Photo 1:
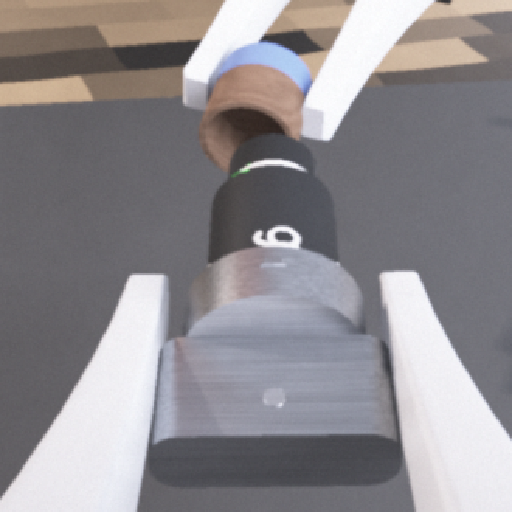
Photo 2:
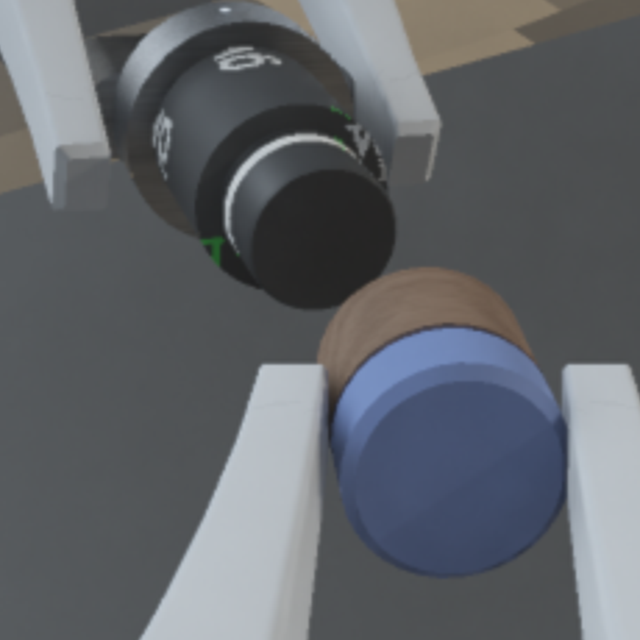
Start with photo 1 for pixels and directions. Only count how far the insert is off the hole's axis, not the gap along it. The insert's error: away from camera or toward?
Toward the camera.

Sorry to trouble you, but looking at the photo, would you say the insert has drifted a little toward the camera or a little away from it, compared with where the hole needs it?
toward

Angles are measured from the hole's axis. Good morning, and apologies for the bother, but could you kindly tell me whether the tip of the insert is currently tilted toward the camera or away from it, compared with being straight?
Away

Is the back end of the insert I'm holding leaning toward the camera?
Yes.

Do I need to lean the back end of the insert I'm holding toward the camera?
No.

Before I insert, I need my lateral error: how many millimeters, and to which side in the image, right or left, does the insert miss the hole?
6.6 mm, right

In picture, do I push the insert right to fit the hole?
No

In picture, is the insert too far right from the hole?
Yes

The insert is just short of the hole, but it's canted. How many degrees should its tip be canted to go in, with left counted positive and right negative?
-10°

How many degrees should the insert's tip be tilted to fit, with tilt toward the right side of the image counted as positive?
10°
